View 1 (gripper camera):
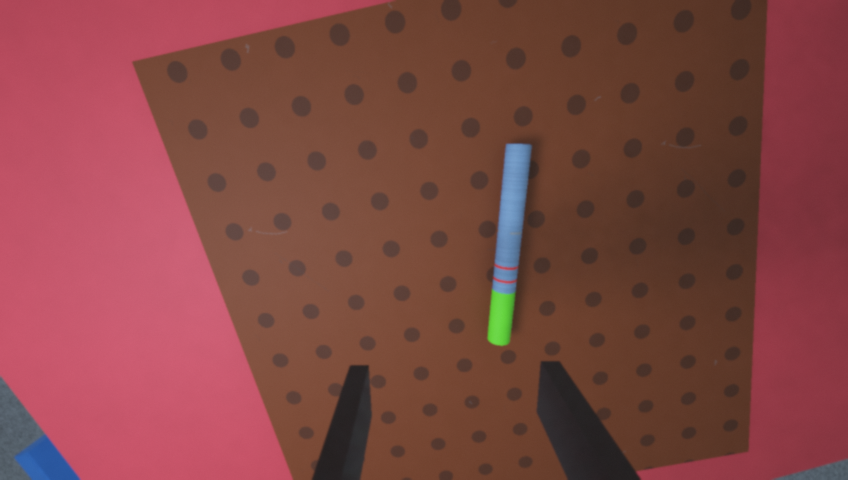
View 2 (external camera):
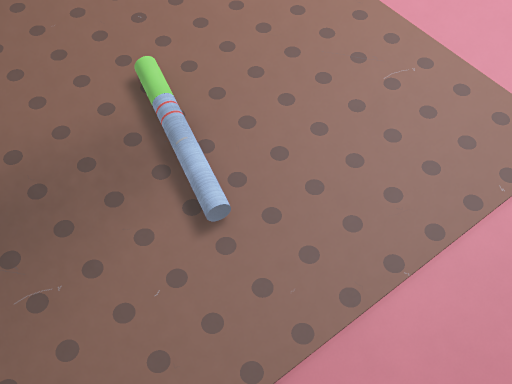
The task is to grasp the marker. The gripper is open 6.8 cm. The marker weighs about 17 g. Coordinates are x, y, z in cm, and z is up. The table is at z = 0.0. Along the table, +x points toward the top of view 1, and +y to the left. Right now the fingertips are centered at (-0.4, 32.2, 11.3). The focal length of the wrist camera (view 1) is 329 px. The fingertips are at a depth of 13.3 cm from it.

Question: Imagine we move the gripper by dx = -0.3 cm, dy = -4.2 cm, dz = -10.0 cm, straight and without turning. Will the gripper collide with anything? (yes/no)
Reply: no
